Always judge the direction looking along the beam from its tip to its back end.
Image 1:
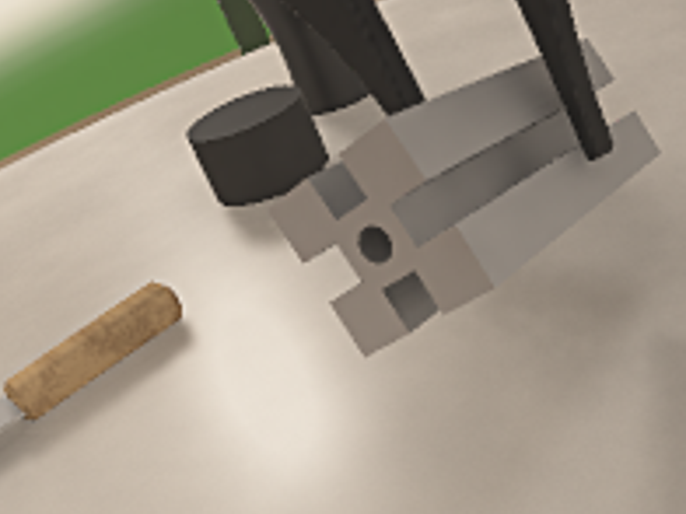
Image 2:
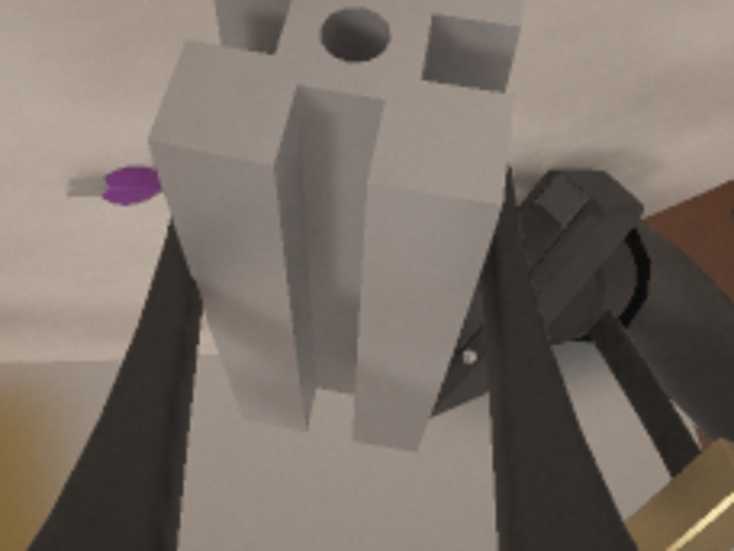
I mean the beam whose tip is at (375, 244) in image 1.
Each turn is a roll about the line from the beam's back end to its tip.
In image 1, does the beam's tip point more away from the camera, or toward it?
Toward

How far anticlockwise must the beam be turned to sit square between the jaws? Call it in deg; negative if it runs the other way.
-10.0
